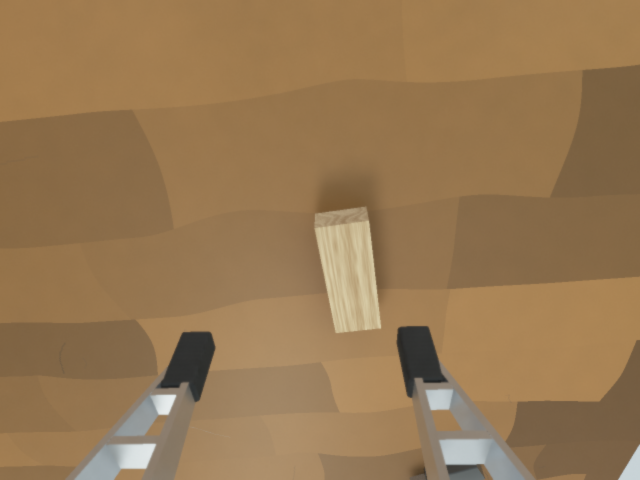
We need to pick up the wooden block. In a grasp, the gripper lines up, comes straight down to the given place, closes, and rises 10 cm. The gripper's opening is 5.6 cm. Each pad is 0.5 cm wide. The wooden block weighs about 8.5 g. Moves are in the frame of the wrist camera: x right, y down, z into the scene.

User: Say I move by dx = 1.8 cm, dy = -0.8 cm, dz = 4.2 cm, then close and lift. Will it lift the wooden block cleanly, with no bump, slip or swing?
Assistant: No.
